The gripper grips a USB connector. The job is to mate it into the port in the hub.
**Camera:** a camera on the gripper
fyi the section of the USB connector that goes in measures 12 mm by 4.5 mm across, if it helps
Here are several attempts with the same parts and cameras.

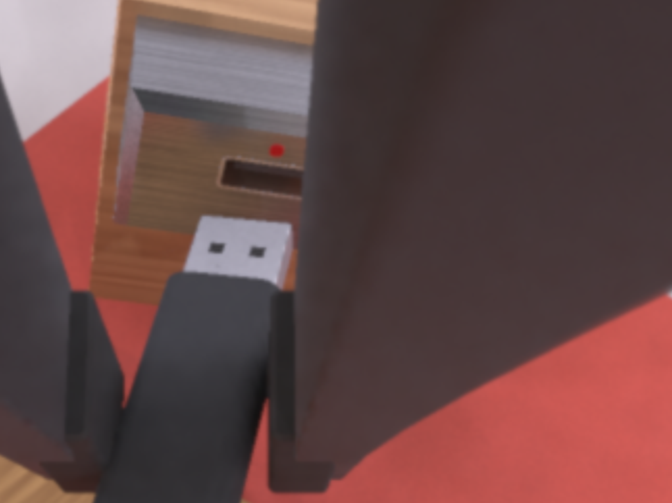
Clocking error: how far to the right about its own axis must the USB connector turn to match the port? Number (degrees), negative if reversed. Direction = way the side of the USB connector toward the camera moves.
+16.2
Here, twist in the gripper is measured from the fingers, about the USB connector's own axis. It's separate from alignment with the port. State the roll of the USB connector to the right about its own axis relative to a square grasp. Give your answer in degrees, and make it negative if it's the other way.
-4.2
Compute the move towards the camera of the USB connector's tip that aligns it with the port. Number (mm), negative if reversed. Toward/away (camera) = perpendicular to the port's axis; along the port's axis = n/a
-0.9
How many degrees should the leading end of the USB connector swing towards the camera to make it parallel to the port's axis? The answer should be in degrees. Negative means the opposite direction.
+3.5
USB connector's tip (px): [247, 231]
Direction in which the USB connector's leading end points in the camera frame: [0.20, -0.83, 0.52]
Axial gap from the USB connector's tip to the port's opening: 10.3 mm

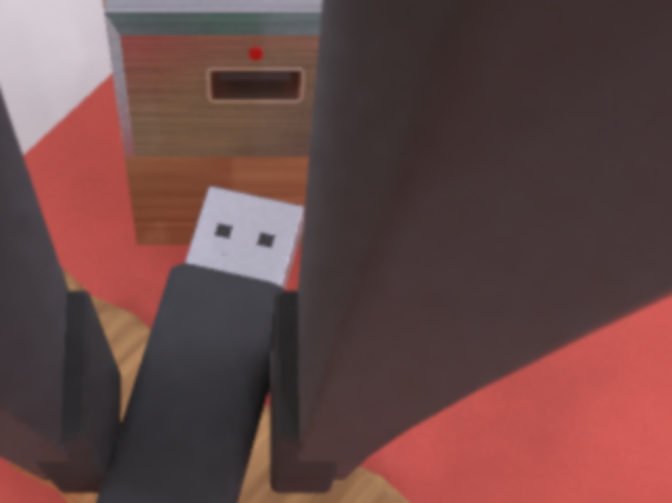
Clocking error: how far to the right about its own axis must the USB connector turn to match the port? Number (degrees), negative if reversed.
+0.1
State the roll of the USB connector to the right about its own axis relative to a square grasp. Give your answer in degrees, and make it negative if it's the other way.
-1.5
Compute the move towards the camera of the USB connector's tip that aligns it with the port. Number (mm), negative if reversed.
-3.1
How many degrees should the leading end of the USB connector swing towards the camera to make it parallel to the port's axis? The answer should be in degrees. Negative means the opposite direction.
-11.6
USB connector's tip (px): [257, 205]
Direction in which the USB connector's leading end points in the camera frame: [0.26, -0.92, 0.28]
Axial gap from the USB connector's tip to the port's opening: 25.0 mm

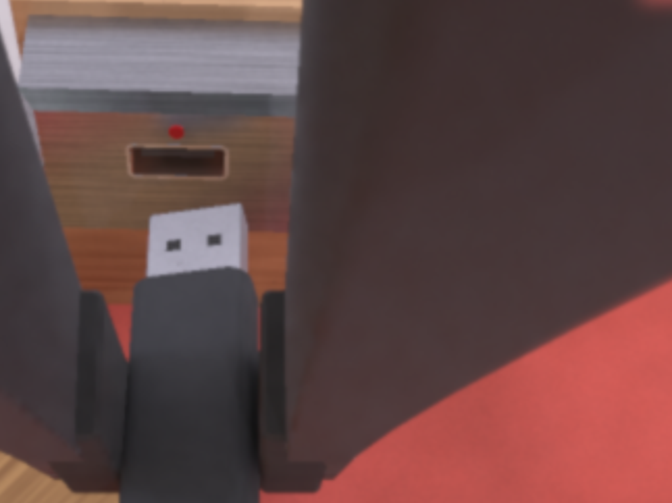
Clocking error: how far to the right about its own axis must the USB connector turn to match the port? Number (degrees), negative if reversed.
+12.7
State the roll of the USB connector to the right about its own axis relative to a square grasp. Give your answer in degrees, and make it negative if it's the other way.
-10.9
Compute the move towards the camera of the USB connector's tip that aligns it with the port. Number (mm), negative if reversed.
+0.9
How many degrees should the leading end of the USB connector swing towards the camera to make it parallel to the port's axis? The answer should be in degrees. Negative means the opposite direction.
0.0
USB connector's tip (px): [199, 220]
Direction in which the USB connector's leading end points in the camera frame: [0.00, -0.88, 0.48]
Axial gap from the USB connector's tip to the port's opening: 9.2 mm

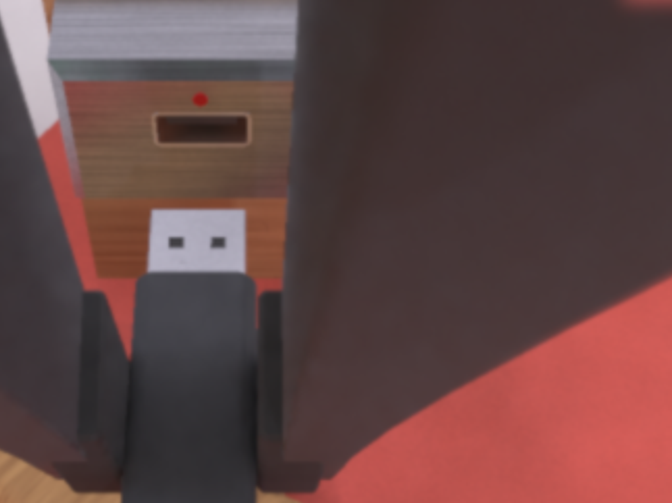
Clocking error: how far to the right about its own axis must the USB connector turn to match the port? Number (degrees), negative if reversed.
0.0
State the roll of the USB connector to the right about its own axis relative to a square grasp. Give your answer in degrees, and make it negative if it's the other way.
0.0
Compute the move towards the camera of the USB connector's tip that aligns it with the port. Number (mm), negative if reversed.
0.0
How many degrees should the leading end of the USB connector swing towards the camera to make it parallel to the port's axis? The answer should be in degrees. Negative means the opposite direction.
0.0
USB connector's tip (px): [199, 220]
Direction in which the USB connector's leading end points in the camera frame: [0.00, -0.88, 0.48]
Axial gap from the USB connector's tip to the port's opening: 16.5 mm

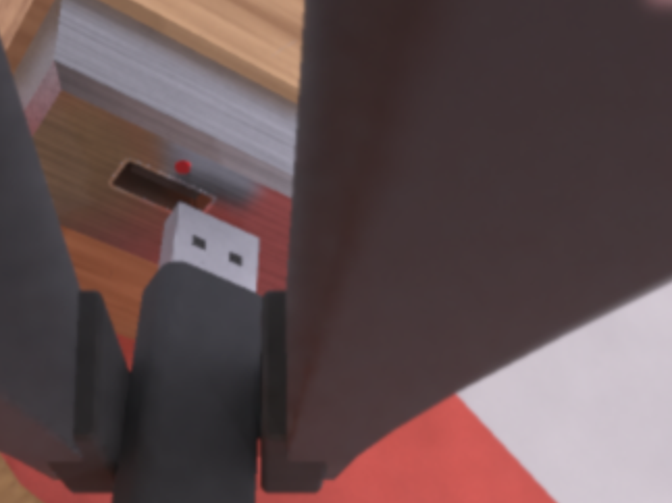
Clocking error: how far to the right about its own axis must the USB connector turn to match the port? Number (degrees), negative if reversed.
+3.2
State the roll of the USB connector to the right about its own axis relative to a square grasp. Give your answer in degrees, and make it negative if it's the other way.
+29.8
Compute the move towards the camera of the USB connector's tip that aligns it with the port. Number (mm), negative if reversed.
+2.9
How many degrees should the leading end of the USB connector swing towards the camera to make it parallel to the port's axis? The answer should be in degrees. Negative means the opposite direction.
+4.1
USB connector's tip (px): [212, 230]
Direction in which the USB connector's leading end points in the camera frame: [0.05, -0.84, 0.54]
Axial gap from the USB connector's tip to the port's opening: 3.5 mm

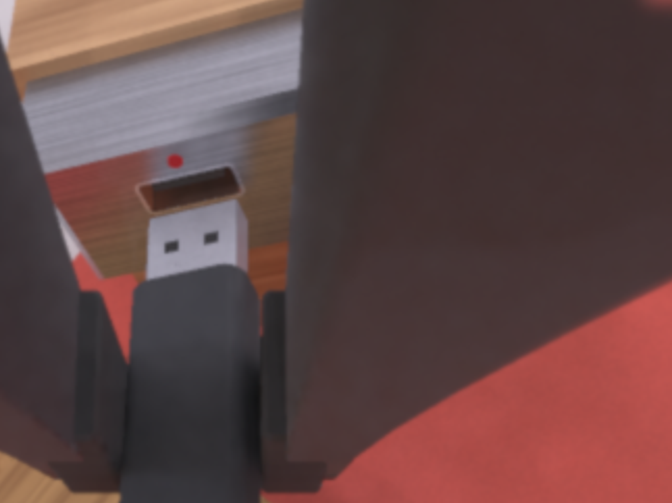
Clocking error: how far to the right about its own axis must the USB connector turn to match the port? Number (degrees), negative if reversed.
+0.8
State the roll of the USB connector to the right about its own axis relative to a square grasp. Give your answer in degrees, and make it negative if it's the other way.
-18.1
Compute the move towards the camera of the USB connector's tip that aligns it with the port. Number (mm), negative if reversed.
+2.4
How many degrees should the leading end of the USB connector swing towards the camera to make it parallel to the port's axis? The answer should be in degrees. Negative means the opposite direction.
-0.3
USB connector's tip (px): [198, 219]
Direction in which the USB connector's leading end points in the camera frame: [0.00, -0.88, 0.47]
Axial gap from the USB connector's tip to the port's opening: 2.8 mm

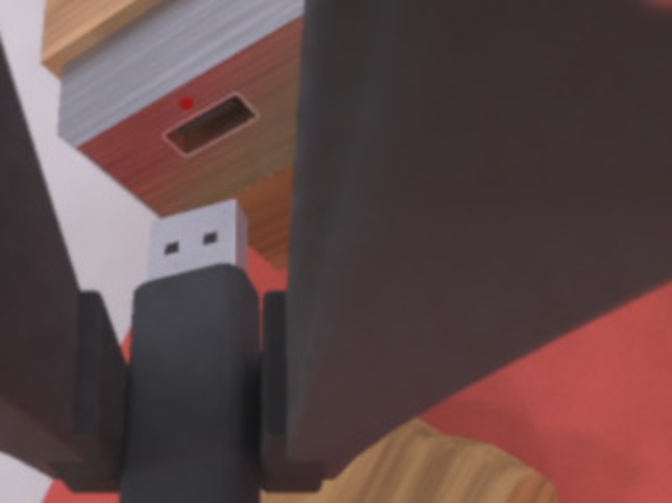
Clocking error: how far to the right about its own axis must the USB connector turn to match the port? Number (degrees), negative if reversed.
-14.5
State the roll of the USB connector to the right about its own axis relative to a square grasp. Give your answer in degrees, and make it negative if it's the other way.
-20.7
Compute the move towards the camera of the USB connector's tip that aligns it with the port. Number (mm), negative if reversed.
-2.2
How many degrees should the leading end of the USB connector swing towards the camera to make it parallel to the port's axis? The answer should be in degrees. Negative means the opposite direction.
+2.6
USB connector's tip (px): [199, 220]
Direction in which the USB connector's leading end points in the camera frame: [0.00, -0.88, 0.48]
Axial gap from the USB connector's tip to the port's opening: 18.6 mm
